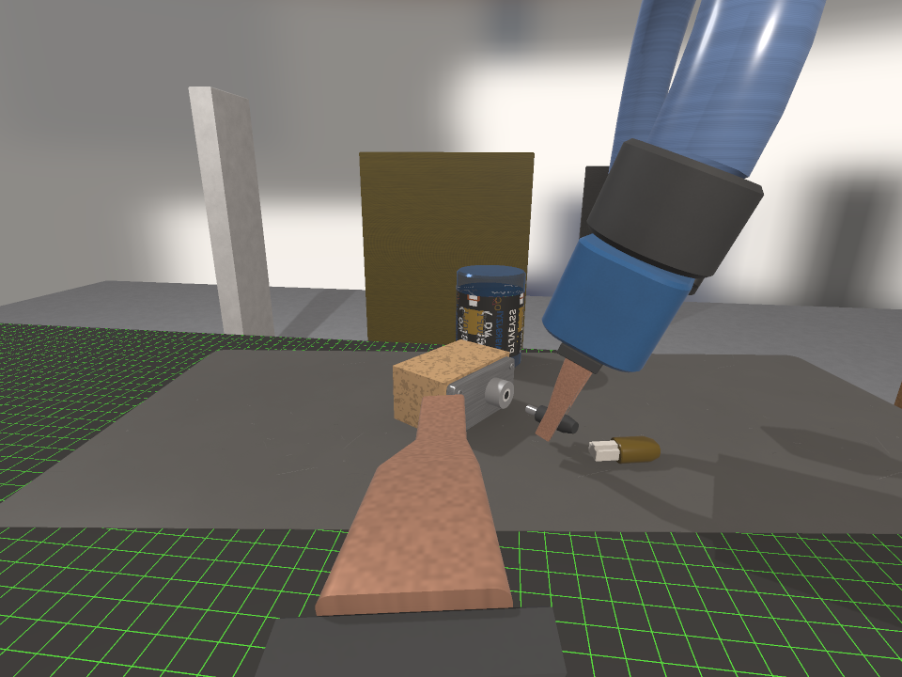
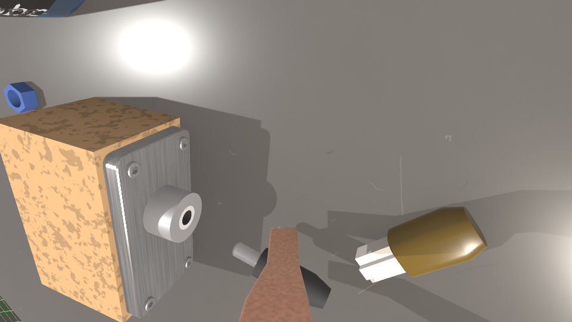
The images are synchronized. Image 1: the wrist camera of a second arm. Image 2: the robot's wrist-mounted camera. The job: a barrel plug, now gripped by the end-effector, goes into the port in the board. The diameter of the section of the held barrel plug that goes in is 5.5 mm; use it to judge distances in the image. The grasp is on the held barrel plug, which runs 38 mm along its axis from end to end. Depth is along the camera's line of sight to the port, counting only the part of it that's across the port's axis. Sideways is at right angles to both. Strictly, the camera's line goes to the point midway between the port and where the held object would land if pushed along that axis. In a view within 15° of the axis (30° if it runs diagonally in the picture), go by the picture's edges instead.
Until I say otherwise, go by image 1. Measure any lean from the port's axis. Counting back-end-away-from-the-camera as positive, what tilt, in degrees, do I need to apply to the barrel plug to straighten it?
10 degrees

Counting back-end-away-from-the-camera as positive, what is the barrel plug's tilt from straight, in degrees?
-10 degrees

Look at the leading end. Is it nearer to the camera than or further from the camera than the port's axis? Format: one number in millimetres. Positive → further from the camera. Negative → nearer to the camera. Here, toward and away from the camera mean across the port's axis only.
-6

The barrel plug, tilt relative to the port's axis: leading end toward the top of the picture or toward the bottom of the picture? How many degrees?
up, 3 degrees
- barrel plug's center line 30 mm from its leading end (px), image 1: (564, 423)
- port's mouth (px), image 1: (506, 395)
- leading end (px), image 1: (527, 408)

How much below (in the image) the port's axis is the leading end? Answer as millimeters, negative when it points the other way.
4

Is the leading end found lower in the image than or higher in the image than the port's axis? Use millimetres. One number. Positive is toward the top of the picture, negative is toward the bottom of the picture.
-4
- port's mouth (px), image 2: (187, 217)
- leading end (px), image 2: (234, 247)
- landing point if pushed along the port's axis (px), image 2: (188, 231)
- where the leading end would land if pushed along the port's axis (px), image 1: (501, 399)
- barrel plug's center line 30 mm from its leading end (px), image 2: (305, 286)
